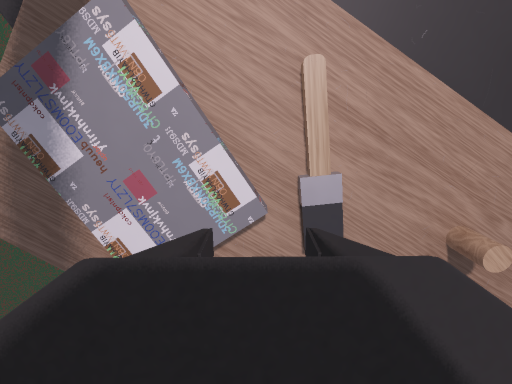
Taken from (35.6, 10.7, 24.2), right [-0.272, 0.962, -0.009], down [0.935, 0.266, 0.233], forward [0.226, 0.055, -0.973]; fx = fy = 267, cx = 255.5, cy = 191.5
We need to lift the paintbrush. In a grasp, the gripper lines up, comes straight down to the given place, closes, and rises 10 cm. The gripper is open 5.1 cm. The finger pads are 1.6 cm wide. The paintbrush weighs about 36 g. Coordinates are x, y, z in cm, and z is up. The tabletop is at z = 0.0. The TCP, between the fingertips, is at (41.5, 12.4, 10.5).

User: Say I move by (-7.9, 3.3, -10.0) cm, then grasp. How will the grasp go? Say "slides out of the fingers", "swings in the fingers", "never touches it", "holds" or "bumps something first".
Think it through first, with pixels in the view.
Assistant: Open fingertips: (291, 120) and (351, 120)
Their height above the table: 0.4 cm
Way in: clear.
The fingers overlap it by 0.8 cm from their tips.
Width at the pads: 1.8 cm
Once gripped, the pads press on it head-on.
Weight: about 36 g
Center of mass: (319, 173), 4.7 cm horizontally from the middle of where it's gripped
The pads can hold that.
Answer: holds

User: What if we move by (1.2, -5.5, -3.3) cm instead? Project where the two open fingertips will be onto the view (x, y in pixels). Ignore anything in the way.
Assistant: (138, 215) and (213, 215)

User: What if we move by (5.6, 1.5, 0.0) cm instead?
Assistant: (215, 330) and (300, 330)
